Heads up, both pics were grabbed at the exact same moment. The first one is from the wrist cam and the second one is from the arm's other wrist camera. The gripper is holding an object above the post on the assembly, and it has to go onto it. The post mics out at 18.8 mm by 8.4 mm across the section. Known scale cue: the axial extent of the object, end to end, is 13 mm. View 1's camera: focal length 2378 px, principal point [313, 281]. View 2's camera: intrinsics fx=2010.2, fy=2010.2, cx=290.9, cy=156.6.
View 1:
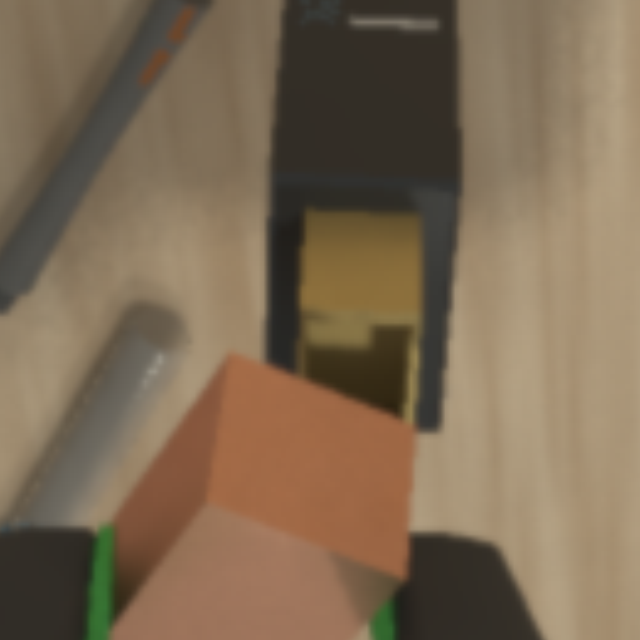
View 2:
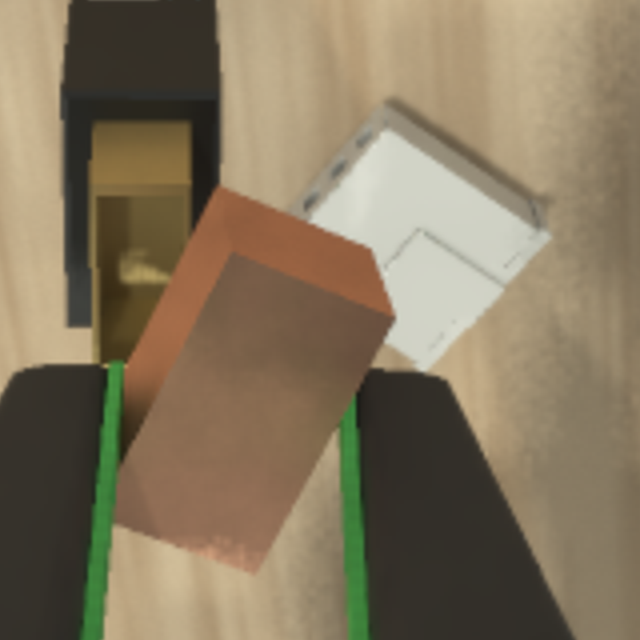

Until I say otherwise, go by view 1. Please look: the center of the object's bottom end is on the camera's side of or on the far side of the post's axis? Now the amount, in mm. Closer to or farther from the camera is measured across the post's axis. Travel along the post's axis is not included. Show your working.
View 1: leading end at [246, 489], post at [355, 413]
View 2: leading end at [229, 340], post at [140, 281]
Let g be the gap along the axis, d the offset away from view 1's camera, and s the offset to the right in view 1
s ≈ -7.3 mm
In view 1 it looks 5.4 mm out along the axis: 0.66 g + 0.75 d + 0.02 s = 5.4
In view 2 it looks 4.7 mm out along the axis: 0.51 g - 0.86 d + 0.01 s = 4.7
Solving: g = 8.8 mm, d = -0.3 mm
=> 0.3 mm to the camera's side
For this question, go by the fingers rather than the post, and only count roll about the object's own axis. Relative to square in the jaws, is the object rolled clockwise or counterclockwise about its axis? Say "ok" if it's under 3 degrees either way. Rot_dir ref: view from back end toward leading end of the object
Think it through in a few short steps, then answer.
Across its leading end, its midline runs from [155, 453] to [335, 524]
Square in the fingers, that would run from [147, 480] to [345, 498]
So it's rolled about 25° clockwise
=> Clockwise
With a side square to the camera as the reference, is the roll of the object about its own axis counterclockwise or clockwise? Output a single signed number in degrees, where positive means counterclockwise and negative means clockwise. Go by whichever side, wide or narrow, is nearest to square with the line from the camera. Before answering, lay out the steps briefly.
Across its leading end, its midline runs from [155, 453] to [335, 524]
Square to the camera, that would run from [147, 475] to [345, 503]
So it's rolled about 20° clockwise
=> -20
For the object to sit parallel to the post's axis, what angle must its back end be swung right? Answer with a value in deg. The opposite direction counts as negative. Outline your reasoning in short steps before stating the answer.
Leading end at [246, 489]
10 mm back along its center line: [230, 604]
If it were straight, that would be at [237, 593]
The difference has a component of 7.2 px left
At about 15.28 px/mm, that's 7.2 / 15.28 = 0.5 mm
Its back end leans asin(0.5 / 10) = 3° that way, so its leading end points right
=> 3
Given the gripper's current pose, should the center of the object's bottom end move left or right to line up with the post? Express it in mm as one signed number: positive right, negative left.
7.3
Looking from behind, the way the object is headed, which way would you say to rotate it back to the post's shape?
Counterclockwise.
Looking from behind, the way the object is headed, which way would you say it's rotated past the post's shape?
Clockwise.
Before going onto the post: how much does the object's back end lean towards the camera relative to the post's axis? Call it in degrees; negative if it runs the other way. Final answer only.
-6
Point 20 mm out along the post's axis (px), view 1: [348, 615]
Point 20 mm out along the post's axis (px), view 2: [138, 416]
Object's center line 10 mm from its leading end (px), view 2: [240, 398]
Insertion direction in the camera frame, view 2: [-0.06, -0.46, 0.89]
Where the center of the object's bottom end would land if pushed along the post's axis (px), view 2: [226, 284]
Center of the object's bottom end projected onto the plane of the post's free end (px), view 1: [253, 404]
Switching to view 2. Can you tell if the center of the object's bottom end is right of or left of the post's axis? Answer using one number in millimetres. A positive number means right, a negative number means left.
7.3
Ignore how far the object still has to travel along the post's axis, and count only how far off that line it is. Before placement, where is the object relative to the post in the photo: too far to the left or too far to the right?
It's too far to the right.
